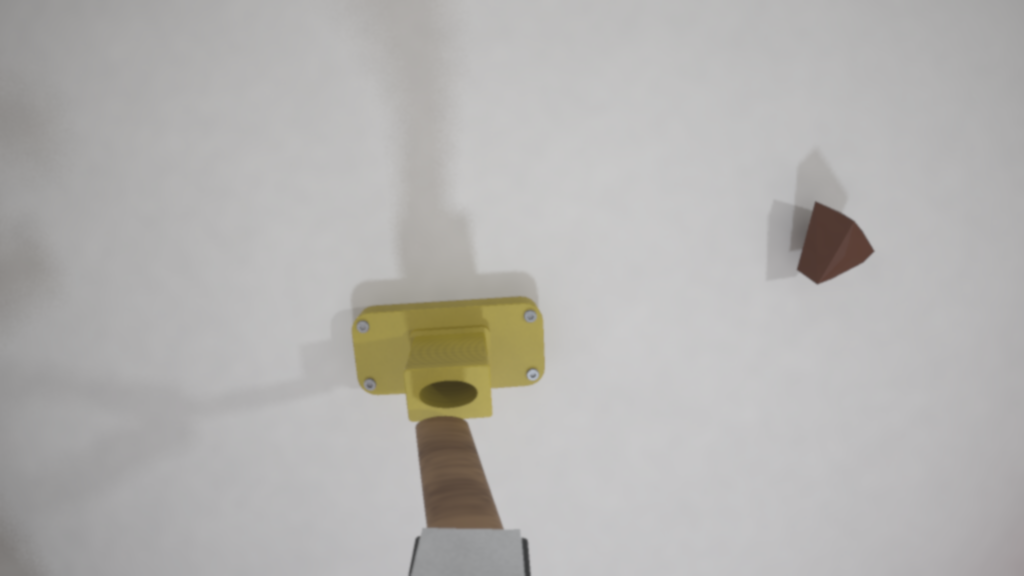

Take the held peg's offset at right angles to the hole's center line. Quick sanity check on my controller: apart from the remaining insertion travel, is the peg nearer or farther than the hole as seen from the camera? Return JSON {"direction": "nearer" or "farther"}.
{"direction": "farther"}
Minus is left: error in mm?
-1.4 mm
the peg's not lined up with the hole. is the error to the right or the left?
to the left
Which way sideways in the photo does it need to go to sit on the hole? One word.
right
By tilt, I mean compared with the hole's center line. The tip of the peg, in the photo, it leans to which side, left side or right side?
left
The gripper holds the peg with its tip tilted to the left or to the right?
The tip is tilted to the left.
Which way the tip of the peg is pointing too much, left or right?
It points too much to the left.
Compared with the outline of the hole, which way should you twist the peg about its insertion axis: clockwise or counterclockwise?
Twist it counterclockwise.
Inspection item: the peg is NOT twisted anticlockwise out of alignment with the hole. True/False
True
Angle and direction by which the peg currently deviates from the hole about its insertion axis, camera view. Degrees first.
4° clockwise
